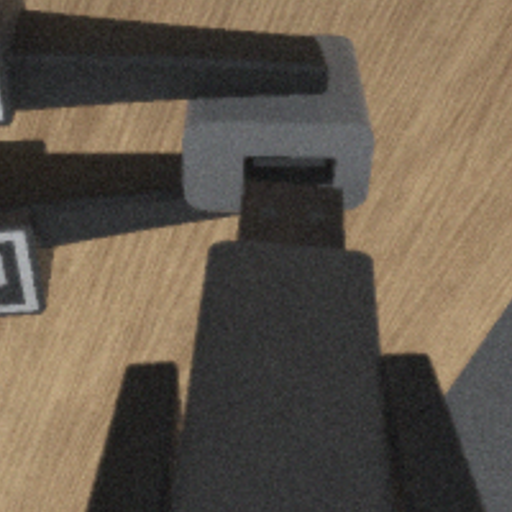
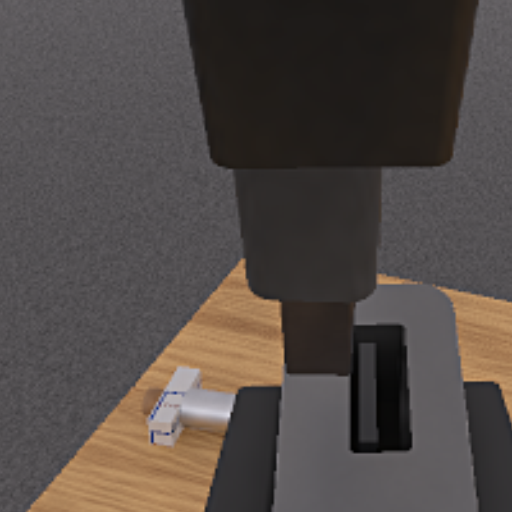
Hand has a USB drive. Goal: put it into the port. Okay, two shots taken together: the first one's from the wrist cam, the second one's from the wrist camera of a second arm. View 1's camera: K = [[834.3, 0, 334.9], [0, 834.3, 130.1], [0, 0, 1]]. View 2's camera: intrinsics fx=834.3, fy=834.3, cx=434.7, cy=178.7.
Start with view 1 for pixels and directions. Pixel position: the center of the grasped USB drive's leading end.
[291, 197]
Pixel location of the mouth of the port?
[289, 171]
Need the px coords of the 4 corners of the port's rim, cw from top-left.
[243, 156], [336, 157], [334, 185], [242, 185]
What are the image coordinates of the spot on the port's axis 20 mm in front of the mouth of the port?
[296, 279]
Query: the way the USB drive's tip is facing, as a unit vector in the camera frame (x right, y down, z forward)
[-0.02, -0.58, 0.82]
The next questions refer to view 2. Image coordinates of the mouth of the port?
[378, 384]
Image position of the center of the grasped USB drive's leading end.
[324, 305]
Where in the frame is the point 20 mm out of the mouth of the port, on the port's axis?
[388, 209]
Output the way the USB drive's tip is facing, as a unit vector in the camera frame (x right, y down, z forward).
[-0.08, 0.70, 0.71]
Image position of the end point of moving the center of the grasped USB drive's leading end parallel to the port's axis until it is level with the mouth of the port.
[325, 389]
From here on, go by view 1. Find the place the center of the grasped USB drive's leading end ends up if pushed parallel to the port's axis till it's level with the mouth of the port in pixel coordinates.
[288, 145]
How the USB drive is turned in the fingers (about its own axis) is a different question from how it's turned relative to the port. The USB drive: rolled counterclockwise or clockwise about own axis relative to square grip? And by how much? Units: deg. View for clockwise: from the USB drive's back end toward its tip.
clockwise, 4°
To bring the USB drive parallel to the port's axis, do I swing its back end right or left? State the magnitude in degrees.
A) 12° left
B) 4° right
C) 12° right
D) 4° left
B
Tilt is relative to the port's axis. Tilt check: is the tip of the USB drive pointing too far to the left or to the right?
right
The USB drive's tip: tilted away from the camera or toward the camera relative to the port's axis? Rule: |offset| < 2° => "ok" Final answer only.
ok
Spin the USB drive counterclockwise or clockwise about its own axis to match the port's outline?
counterclockwise
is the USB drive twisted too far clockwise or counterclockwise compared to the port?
clockwise
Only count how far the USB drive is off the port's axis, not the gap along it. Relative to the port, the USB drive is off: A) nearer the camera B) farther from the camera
A
